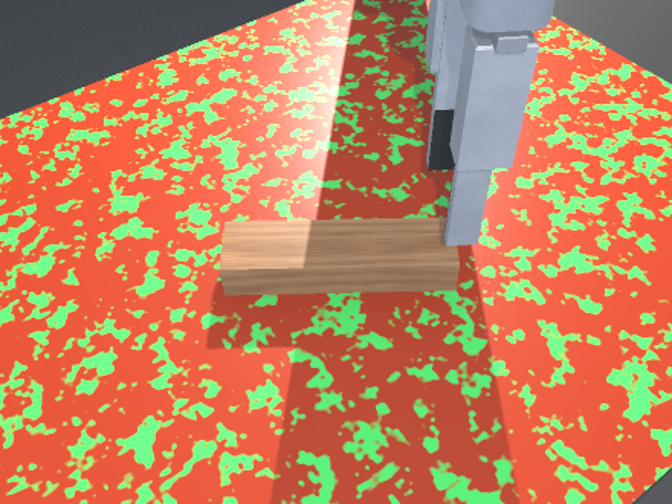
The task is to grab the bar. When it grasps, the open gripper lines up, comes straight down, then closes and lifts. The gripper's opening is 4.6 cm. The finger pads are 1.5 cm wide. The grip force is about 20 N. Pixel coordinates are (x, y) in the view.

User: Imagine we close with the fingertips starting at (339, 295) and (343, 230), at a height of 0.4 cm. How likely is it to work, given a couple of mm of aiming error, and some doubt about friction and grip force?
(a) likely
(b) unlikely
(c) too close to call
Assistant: a
